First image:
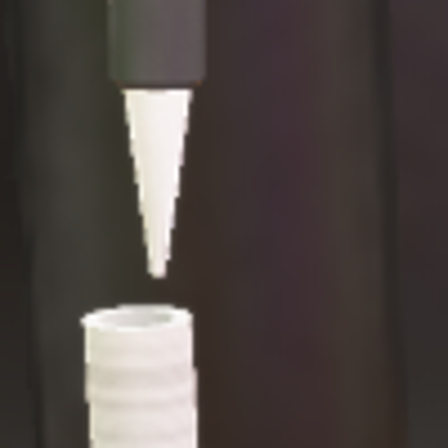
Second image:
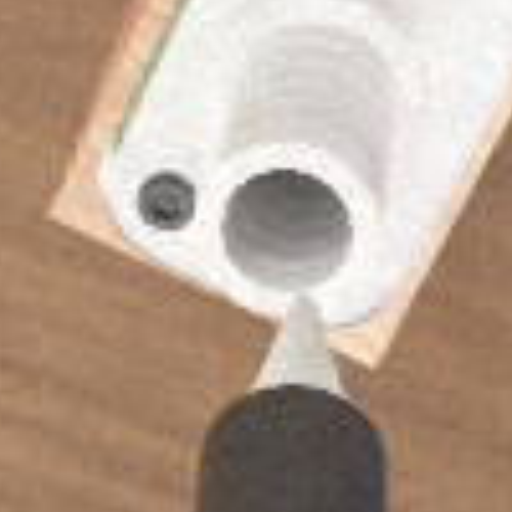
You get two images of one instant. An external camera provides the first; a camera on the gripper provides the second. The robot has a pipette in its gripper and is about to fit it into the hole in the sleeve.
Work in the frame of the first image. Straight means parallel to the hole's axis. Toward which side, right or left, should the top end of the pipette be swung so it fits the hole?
left

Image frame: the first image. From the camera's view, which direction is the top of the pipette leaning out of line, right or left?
Right

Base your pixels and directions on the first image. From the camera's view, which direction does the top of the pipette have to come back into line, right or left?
Left

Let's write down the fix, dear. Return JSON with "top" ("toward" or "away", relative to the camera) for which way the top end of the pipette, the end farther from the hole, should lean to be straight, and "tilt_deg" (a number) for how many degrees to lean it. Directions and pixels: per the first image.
{"top": "toward", "tilt_deg": 2}

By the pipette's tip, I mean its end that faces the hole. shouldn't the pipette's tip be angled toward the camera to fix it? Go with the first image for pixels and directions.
no

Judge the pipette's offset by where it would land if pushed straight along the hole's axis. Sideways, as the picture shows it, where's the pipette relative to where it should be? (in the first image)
Too far right

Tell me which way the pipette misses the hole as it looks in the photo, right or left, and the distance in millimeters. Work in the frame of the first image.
Right, 2.7 millimeters

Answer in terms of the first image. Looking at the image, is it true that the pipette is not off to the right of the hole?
No

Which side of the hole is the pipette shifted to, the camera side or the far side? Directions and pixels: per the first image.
The camera side, 1.5 mm.

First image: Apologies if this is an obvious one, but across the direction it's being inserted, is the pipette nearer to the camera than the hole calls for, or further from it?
nearer

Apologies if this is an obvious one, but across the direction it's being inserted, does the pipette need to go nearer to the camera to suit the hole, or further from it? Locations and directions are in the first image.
further
